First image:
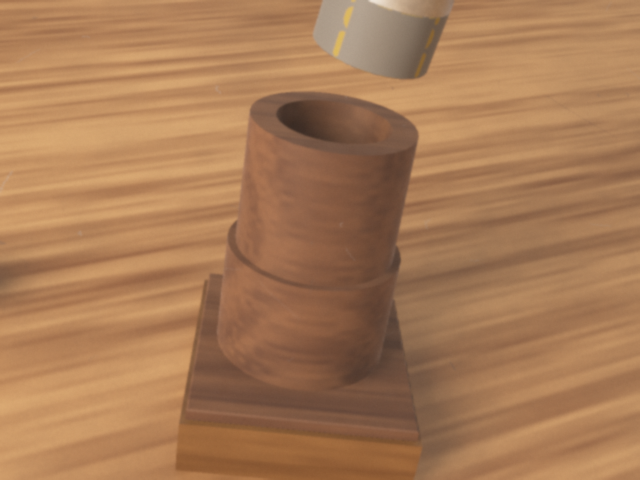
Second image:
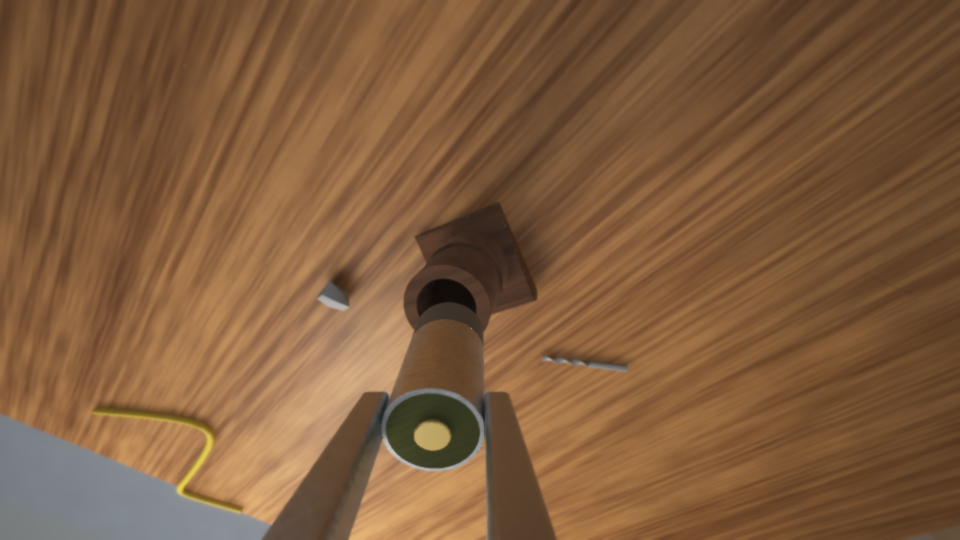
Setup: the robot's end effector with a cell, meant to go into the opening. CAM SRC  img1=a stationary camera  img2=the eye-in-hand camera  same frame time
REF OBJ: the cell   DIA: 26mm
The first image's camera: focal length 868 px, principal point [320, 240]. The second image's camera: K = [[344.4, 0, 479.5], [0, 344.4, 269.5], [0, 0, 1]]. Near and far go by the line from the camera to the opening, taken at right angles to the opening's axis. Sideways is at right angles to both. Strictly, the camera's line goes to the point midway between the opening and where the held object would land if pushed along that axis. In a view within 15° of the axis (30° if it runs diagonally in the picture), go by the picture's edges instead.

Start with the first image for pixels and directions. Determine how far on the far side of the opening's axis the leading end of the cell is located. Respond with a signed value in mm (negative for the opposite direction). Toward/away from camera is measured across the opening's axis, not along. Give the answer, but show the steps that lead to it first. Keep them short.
The first image: tip at [370, 52], opening at [334, 120]
The second image: tip at [449, 332], opening at [446, 307]
Let g be the gap along the axis, d the offset away from the first image's camera, and s the offset to the right in the first image
s ≈ 5.3 mm
In the first image it looks 15.6 mm out along the axis: 0.94 g + 0.34 d = 15.6
In the second image it looks 7.3 mm out along the axis: 0.47 g - 0.59 d - 0.65 s = 7.3
Solving: g = 18.0 mm, d = -3.9 mm
Answer: -3.9
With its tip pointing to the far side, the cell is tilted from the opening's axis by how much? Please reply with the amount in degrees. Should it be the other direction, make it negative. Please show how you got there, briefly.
If it were straight, the cell would be seen about 75° from end-on
It's seen about 71° from end-on
Its back end leans 75 - 71 = 4° to the near side, so its tip points to the far side
Answer: 4
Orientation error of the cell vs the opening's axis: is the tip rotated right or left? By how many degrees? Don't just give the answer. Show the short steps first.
Tip at [370, 52]
10 mm back along its center line: [385, 8]
If it were straight, that would be at [378, 6]
The difference has a component of 7.2 px right
At about 4.76 px/mm, that's 7.2 / 4.76 = 1.5 mm
Its back end leans asin(1.5 / 10) = 9° that way, so its tip points left
Answer: 9 deg left
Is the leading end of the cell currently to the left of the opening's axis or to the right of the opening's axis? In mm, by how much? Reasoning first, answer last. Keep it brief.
Tip at [370, 52], opening at [334, 120]
Gap along the axis ≈ 18.0 mm
Pushed straight in, it lands at [356, 130]
Its miss has a component of 23.1 px right
Scale that way ≈ 4.4 px/mm
Offset = 23.1 / 4.4 = 5.2 mm
Answer: 5.2 mm right
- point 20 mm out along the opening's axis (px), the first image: [348, 35]
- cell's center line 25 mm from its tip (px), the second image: [443, 372]
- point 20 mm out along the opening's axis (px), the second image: [432, 329]
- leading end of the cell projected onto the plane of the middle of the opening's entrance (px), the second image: [459, 313]
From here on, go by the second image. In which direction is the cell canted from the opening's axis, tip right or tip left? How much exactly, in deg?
9 deg left
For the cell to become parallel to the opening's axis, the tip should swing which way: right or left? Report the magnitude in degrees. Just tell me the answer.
9 deg right
